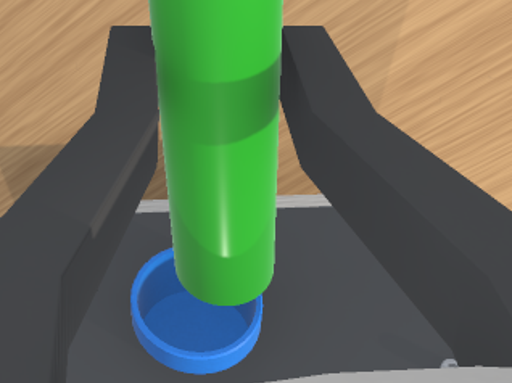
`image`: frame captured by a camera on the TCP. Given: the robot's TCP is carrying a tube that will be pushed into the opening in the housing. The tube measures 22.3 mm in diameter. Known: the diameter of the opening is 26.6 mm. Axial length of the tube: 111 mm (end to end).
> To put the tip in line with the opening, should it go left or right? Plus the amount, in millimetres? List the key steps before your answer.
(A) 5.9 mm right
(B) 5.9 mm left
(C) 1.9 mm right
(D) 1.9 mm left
Tip at [223, 262], opening at [196, 296]
Gap along the axis ≈ 3.4 mm
Pushed straight in, it lands at [223, 272]
Its miss has a component of 26.3 px right
Scale that way ≈ 4.46 px/mm
Offset = 26.3 / 4.46 = 5.9 mm
Final answer: B

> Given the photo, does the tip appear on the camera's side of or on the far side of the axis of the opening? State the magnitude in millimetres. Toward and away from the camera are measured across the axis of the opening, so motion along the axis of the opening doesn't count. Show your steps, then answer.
Tip at [223, 262], opening at [196, 296]
Gap along the axis ≈ 3.4 mm
Pushed straight in, it lands at [223, 272]
Its miss has a component of 26.6 px away from the camera
Scale that way ≈ 3.76 px/mm
Offset = 26.6 / 3.76 = 7.1 mm
Final answer: far side, 7.1 mm

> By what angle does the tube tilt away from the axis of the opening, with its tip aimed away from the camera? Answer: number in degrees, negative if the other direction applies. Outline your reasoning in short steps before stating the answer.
Tip at [223, 262]
50 mm back along its center line: [218, 91]
If it were straight, that would be at [233, 89]
The difference has a component of 2.2 px towards the camera
At about 3.34 px/mm, that's 2.2 / 3.34 = 0.7 mm
Its rear end leans asin(0.7 / 50) = 1° that way, so its tip points away from the camera
Final answer: 1
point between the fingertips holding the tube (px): [214, 53]
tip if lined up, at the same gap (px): [196, 287]
